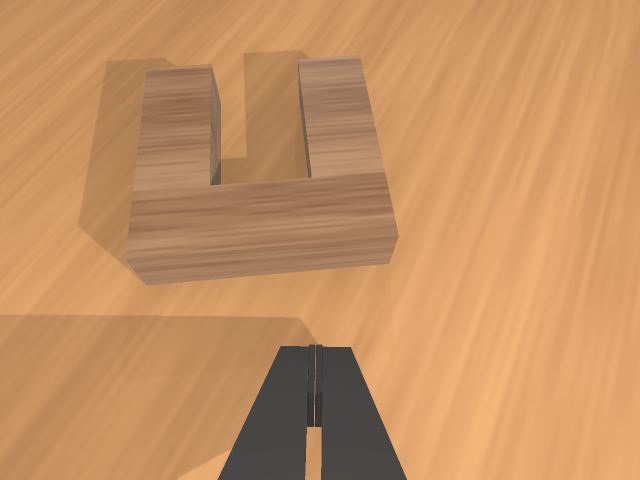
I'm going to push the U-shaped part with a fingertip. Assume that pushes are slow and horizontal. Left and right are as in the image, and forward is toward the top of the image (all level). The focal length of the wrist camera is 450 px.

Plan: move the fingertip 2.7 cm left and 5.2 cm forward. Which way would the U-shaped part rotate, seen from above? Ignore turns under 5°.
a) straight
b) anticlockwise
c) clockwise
c
